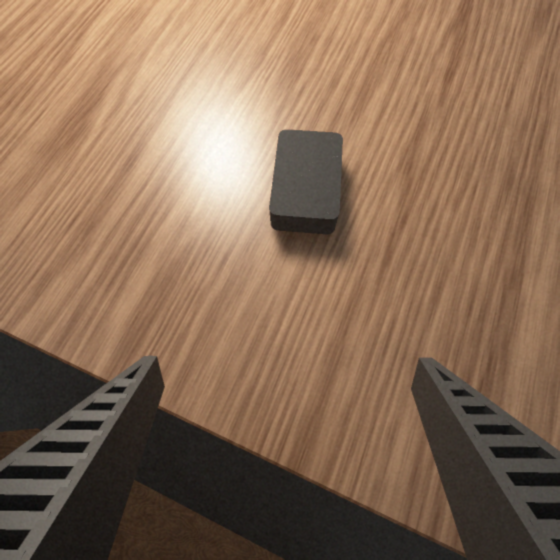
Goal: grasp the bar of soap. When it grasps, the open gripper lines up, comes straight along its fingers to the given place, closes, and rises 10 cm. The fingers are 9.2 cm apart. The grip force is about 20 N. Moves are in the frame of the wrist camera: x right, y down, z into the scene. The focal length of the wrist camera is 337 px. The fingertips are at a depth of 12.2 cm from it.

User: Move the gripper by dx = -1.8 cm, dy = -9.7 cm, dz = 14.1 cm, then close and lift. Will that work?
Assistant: No.

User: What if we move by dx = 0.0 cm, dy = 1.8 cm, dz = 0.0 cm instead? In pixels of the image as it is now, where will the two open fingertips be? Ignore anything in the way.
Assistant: [161, 420] and [414, 422]

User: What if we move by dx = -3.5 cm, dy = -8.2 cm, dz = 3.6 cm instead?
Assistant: [113, 176] and [308, 175]

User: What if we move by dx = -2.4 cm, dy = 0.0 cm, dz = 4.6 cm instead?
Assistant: [145, 346] and [329, 347]

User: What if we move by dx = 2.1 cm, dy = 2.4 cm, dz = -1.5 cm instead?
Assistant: [209, 458] and [498, 462]
